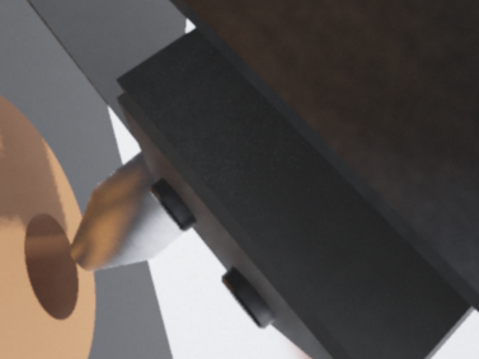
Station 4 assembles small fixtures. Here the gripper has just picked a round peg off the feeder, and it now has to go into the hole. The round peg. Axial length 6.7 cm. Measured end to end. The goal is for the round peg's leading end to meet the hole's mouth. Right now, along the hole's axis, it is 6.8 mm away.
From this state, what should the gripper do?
Swing the round peg's rear end 23 degrees down in the image, pivoting on its tip. Shift the round peg 0.11 cm up in the image and 0.28 cm towards the camera. Then slide it straight in.
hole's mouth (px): (55, 263)
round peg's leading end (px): (80, 259)
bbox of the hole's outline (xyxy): [24, 213, 78, 320]
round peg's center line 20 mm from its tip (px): (128, 219)
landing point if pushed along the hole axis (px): (60, 266)
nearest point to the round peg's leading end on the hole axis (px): (76, 257)
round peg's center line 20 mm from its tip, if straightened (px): (139, 240)
